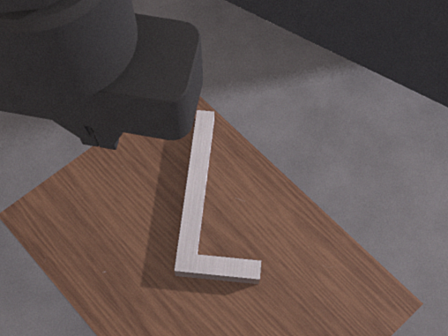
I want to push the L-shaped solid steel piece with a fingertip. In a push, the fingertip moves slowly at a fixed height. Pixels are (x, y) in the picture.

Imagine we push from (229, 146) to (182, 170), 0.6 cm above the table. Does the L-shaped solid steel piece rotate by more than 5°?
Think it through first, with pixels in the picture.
In the picture, it goes mostly left.
The center of mass is at (203, 209).
The push's line passes above the center of mass.
Pushing left, above the center of mass, turns it counterclockwise.
Answer: Yes
